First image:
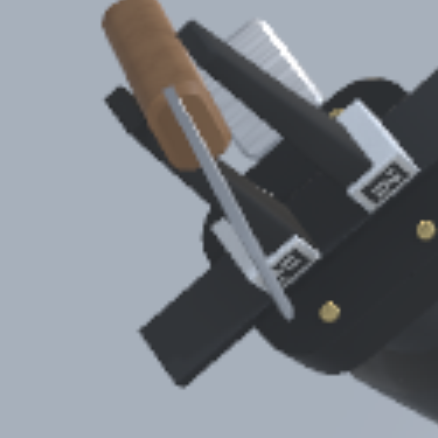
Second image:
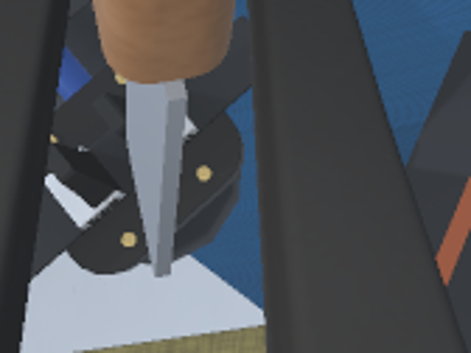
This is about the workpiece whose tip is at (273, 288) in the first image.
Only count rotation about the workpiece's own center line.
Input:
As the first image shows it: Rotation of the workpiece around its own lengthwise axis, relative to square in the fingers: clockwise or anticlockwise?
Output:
clockwise
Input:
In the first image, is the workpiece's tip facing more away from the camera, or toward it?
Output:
toward
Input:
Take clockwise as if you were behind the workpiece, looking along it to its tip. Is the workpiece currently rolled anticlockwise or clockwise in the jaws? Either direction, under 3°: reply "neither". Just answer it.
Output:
anticlockwise
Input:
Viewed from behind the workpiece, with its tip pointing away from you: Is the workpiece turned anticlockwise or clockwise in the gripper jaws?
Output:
anticlockwise
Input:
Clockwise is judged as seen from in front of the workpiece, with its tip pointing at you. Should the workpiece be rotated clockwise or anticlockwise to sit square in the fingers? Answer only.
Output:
anticlockwise
